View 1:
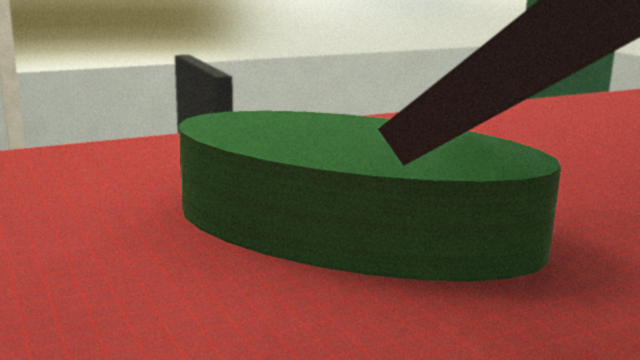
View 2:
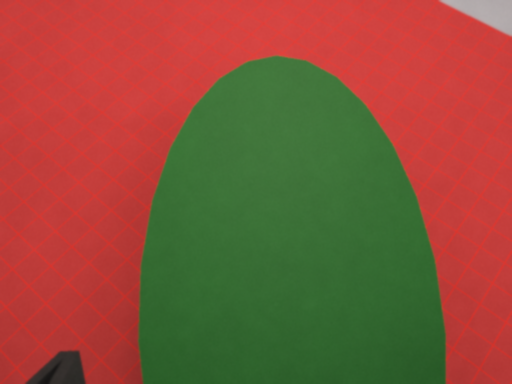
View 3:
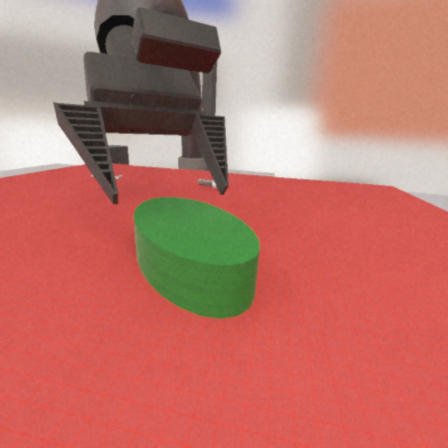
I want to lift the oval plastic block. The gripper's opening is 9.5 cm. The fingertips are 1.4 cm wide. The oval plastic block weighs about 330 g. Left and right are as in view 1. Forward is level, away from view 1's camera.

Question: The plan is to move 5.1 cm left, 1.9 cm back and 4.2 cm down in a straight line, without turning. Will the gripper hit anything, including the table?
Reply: Yes
